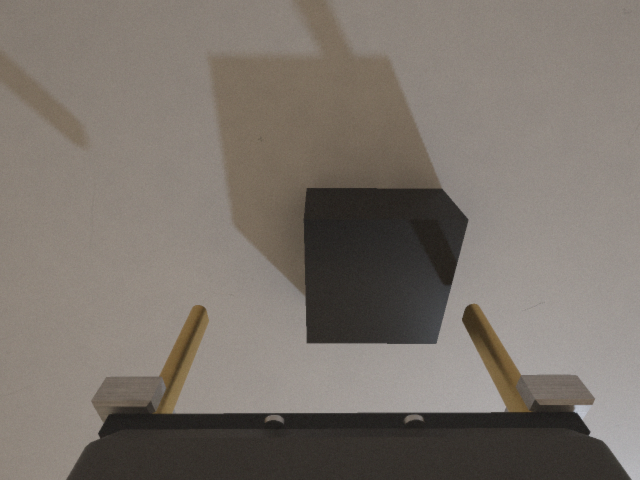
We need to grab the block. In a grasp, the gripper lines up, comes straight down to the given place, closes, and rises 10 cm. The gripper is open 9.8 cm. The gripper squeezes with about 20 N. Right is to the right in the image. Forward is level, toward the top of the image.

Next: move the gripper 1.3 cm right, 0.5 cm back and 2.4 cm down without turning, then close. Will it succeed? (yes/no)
yes

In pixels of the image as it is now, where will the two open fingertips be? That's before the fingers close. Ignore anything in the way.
(253, 285) and (469, 284)

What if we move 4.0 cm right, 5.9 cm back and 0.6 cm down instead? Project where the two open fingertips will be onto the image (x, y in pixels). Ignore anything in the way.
(313, 396) and (514, 395)

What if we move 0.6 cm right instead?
(224, 314) and (479, 313)
